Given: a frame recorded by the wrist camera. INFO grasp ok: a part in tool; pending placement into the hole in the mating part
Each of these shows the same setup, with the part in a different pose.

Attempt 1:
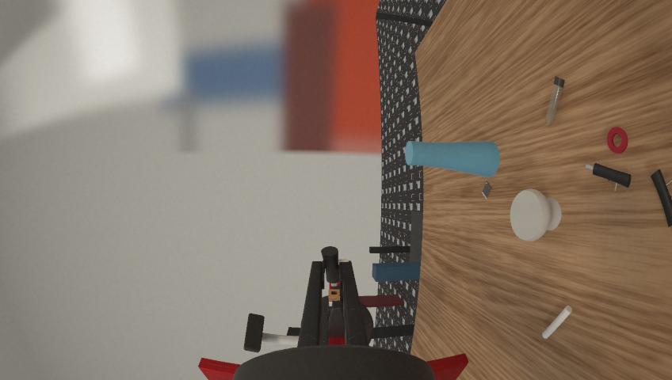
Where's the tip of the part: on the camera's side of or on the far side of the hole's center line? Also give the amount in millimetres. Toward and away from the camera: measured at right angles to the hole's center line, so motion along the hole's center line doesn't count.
3.5 mm to the far side

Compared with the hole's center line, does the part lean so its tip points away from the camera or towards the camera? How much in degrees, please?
0°

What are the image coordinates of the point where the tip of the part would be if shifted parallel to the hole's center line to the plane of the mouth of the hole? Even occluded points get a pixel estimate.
(334, 288)

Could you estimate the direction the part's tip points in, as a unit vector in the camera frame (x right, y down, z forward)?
[0.06, 0.73, 0.68]

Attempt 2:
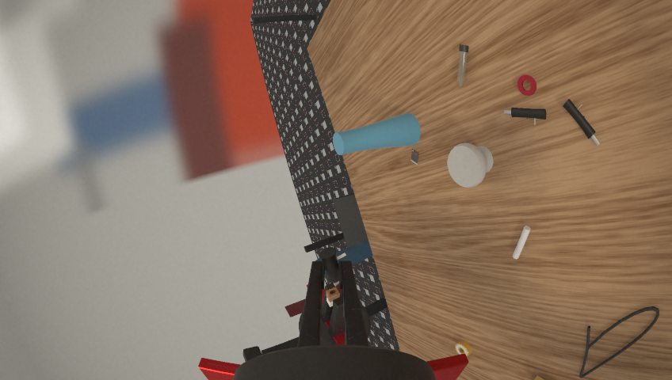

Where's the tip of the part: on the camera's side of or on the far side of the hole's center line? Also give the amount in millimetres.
2.3 mm to the far side

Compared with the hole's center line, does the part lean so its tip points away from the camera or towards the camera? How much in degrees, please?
3° away

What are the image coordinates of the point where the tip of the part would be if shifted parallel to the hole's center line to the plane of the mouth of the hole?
(336, 289)

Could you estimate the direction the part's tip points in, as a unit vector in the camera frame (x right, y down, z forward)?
[0.12, 0.69, 0.71]

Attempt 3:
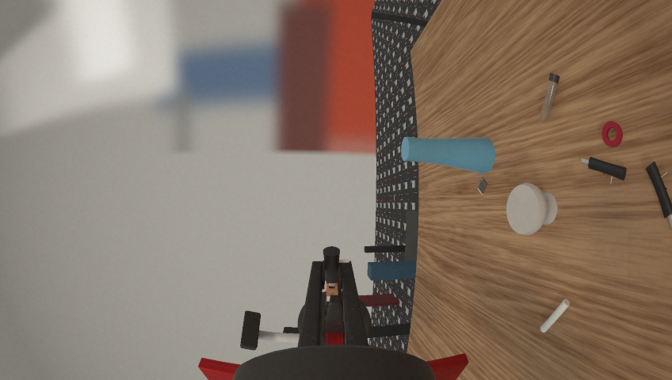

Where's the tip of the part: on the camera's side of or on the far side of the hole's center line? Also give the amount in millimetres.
0.0 mm

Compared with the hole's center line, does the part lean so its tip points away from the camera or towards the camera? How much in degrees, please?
0°

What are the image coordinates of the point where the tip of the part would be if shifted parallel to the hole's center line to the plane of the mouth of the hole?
(332, 286)

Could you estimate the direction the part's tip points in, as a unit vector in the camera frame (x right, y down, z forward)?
[0.01, 0.73, 0.68]

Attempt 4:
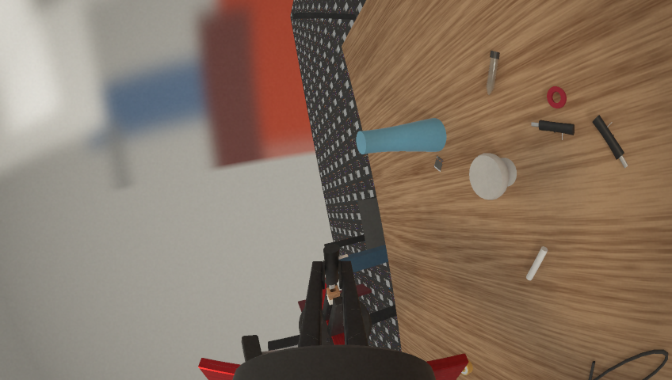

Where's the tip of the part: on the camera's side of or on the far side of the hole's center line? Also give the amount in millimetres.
1.3 mm to the camera's side

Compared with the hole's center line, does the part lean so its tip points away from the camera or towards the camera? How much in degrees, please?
5° towards

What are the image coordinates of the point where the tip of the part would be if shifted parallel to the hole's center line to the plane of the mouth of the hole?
(332, 291)

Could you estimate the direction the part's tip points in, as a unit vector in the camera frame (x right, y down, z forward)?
[0.01, 0.79, 0.62]

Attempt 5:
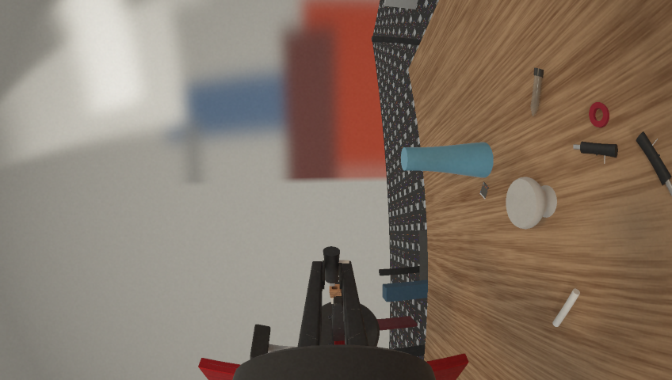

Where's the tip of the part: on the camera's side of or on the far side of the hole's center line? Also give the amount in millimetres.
2.2 mm to the camera's side

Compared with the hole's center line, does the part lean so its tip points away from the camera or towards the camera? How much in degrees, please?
7° away

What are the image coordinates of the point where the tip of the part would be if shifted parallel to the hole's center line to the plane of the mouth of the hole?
(332, 290)

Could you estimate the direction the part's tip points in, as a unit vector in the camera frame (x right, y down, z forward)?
[0.01, 0.73, 0.68]

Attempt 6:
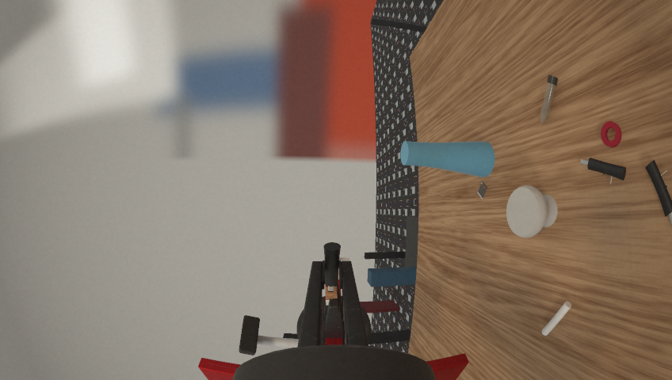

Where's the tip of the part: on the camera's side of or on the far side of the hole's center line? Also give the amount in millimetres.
1.7 mm to the camera's side

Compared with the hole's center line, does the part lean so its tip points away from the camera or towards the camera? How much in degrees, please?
8° towards

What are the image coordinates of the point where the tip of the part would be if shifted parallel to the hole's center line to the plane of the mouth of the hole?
(331, 292)

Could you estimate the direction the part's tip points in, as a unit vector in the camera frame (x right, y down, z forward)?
[-0.02, 0.83, 0.55]
